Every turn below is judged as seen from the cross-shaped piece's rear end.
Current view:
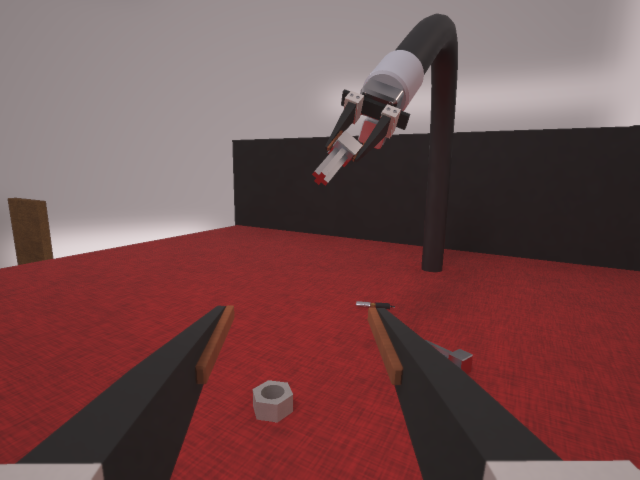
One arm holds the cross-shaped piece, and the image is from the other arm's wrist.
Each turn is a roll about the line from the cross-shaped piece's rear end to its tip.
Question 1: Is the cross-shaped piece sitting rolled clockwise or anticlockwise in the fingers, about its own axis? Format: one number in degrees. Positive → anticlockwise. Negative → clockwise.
22.8
